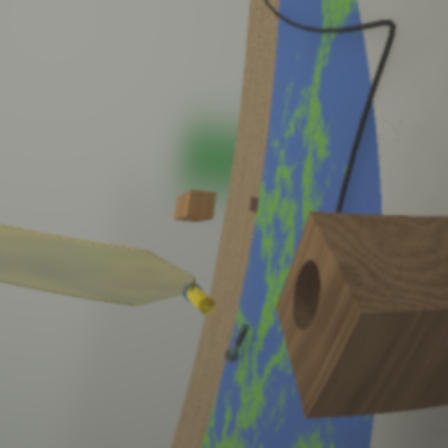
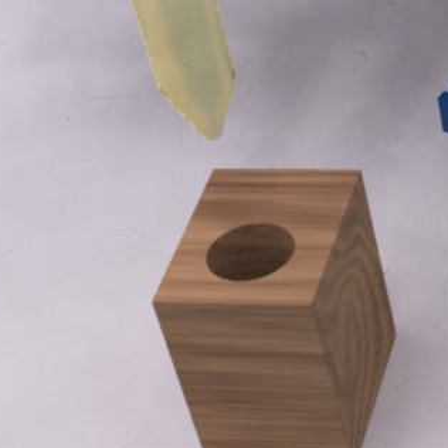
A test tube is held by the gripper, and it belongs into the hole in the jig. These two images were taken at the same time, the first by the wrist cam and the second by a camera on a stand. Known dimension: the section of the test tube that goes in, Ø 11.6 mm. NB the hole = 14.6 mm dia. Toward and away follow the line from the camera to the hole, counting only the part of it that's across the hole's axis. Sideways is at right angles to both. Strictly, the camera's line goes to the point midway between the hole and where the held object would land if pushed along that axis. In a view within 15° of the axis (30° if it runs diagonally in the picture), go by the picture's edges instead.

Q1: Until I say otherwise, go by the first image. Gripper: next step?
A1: It's lined up and straight, so push it straight in.
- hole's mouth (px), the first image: (305, 295)
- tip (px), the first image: (193, 284)
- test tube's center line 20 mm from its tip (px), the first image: (92, 270)
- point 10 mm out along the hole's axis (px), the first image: (259, 292)
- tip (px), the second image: (213, 134)
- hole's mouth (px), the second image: (250, 251)
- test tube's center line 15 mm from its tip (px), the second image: (189, 50)
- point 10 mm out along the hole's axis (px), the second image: (236, 202)
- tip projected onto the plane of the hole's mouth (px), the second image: (247, 253)
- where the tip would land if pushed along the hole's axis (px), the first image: (305, 291)
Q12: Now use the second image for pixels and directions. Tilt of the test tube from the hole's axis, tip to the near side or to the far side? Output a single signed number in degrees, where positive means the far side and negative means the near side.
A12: 0.0
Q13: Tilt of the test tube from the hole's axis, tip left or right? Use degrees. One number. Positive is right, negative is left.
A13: 0.0
